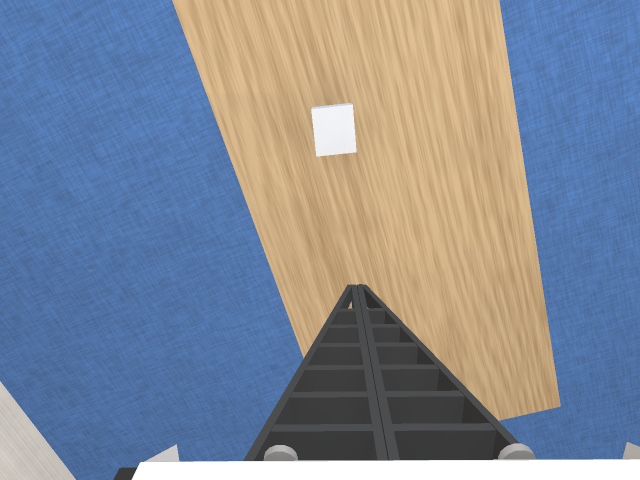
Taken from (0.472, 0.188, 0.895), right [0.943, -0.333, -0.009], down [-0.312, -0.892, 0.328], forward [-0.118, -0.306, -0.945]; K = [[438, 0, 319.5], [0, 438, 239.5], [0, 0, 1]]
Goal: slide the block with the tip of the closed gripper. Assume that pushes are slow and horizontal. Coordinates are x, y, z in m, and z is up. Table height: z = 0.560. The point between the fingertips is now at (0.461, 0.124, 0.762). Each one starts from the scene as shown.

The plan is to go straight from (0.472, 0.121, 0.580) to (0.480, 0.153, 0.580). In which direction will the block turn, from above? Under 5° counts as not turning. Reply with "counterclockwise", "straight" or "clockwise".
counterclockwise

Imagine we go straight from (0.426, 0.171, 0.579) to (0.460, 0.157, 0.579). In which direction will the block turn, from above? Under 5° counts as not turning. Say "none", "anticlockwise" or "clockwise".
anticlockwise

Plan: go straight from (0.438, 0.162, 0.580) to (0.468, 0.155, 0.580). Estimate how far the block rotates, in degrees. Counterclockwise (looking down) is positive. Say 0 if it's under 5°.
22
